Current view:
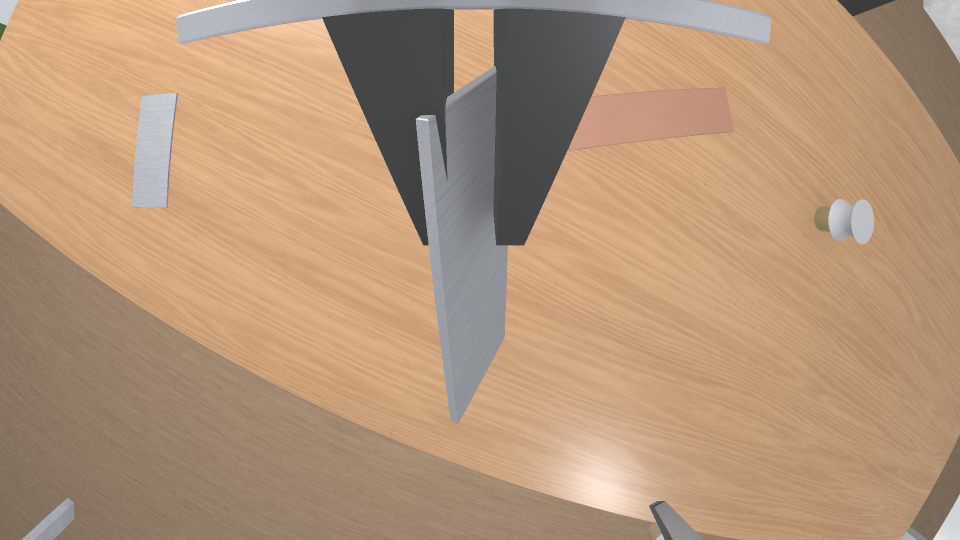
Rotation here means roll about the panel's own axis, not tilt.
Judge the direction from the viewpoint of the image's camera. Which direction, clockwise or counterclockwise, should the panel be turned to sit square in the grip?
Counterclockwise

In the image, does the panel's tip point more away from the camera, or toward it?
Away

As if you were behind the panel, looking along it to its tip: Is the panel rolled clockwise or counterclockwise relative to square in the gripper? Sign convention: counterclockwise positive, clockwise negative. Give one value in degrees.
-24.4
